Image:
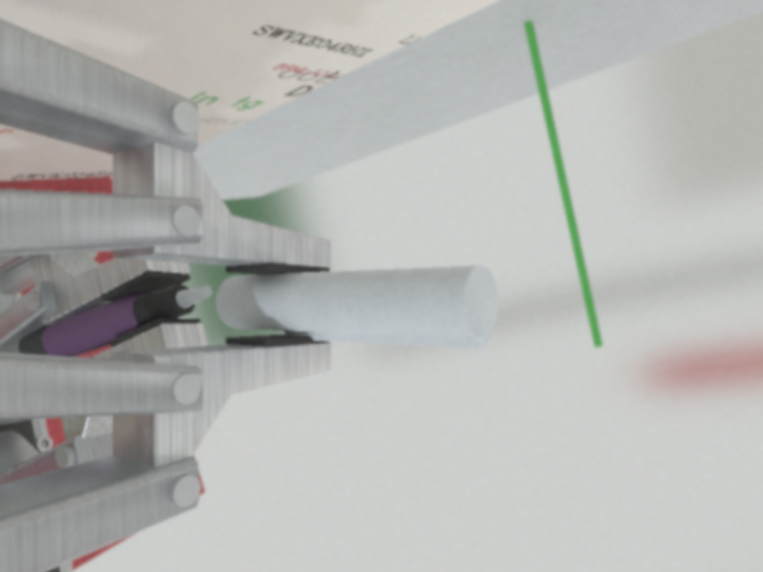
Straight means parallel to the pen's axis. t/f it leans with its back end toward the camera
true
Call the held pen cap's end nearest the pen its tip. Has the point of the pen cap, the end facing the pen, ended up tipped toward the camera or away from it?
Away from it
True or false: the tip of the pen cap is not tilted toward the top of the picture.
False
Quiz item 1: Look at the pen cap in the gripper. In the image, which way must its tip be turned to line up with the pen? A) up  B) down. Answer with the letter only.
B
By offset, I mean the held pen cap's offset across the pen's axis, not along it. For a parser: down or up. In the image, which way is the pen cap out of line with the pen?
down
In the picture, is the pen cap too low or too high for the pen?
It's too low in the picture.
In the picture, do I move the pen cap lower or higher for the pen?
Move it higher in the picture.
